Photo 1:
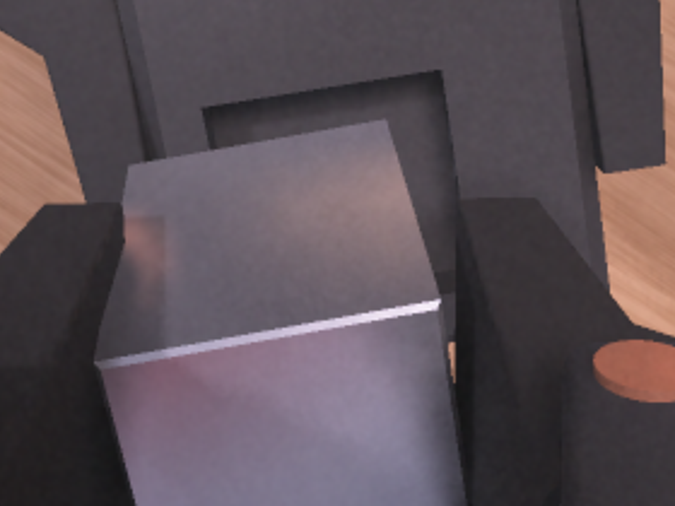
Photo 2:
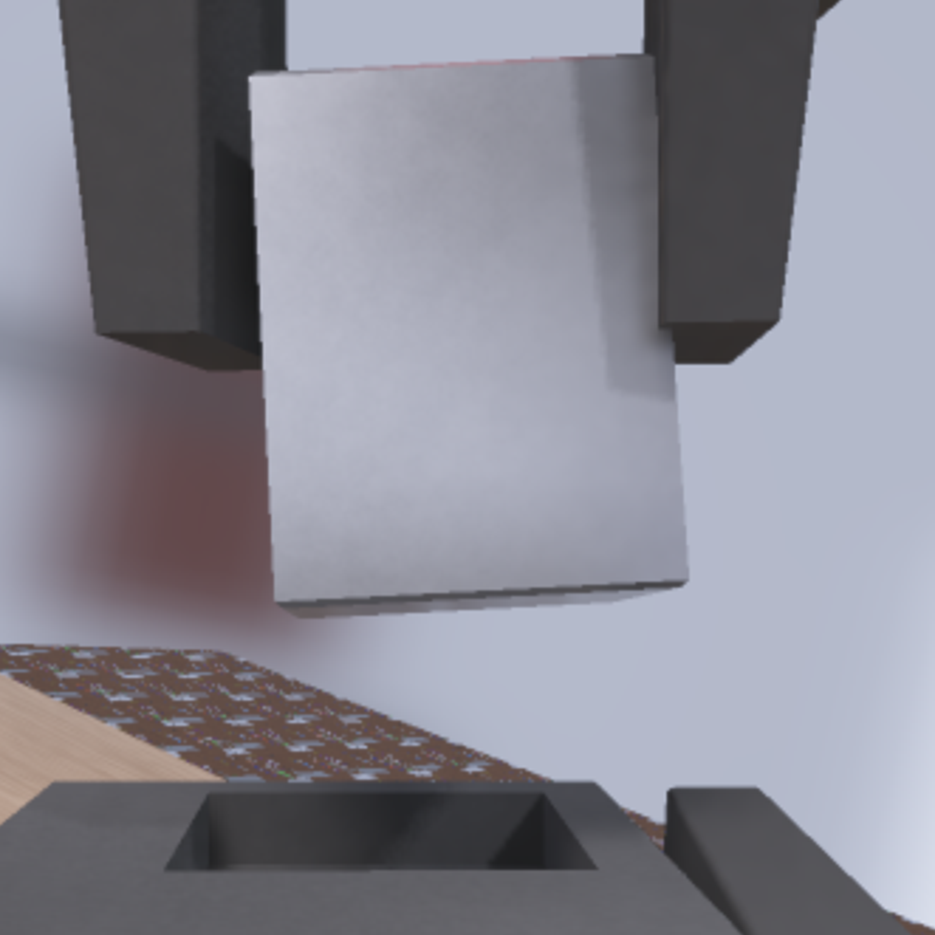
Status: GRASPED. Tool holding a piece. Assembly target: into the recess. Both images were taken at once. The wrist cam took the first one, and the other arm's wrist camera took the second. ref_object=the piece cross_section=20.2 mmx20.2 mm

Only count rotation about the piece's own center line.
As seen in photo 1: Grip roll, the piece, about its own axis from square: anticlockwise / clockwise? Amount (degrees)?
anticlockwise, 9°
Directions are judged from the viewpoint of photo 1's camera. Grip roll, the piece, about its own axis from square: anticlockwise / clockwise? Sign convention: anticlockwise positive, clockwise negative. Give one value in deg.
9
